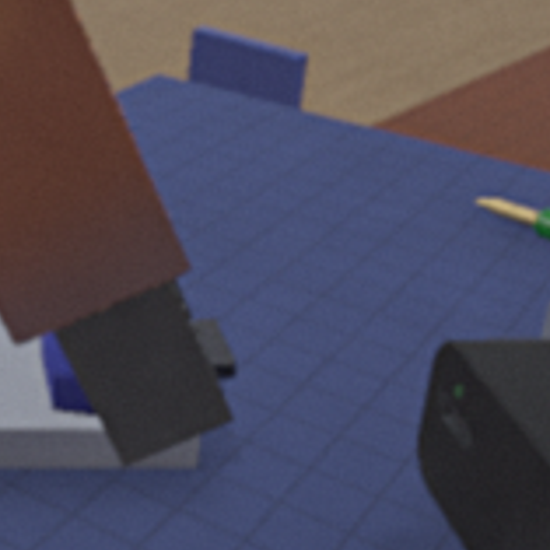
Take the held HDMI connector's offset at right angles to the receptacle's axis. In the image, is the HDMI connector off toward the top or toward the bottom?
Top
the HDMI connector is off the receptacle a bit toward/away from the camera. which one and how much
toward, 7.3 mm
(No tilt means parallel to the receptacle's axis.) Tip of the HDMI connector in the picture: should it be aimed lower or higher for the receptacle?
lower
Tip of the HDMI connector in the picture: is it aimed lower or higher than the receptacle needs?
higher
